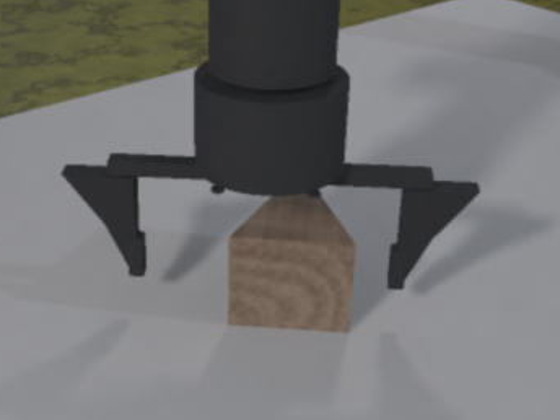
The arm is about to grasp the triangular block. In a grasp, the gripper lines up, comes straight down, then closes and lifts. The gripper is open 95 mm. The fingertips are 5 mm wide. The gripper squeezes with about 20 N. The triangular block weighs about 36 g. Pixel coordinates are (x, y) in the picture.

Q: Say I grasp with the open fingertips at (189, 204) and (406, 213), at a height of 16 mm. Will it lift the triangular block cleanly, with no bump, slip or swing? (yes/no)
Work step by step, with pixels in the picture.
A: Way in: clear.
Between the pads: nothing. They close 5 mm to the side of it.
Answer: no
